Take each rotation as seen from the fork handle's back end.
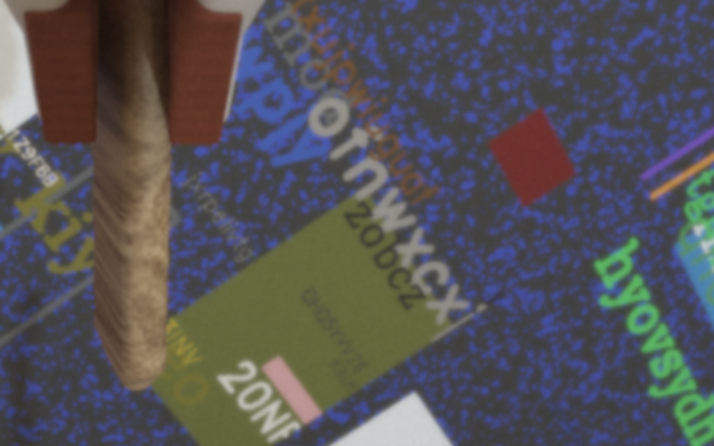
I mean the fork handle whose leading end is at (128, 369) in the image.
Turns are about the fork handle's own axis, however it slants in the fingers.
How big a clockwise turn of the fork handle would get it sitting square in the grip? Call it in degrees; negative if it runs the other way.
19
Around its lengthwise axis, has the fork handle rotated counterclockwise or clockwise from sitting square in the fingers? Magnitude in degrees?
Counterclockwise, 19 deg
